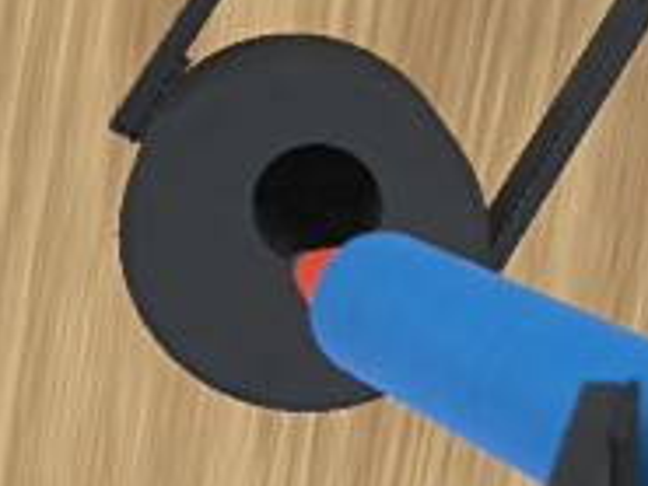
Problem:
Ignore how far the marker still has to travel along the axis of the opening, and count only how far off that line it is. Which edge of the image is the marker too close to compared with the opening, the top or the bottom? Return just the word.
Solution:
bottom

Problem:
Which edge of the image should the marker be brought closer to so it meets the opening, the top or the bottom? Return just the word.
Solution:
top

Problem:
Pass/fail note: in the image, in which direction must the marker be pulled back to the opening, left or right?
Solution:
Right

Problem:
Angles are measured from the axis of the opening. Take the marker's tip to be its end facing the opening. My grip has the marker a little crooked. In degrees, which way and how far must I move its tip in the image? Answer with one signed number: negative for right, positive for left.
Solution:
-22°

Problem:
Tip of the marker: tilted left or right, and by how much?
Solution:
Left by 22°

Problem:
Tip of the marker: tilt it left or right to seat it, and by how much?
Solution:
Right by 22°
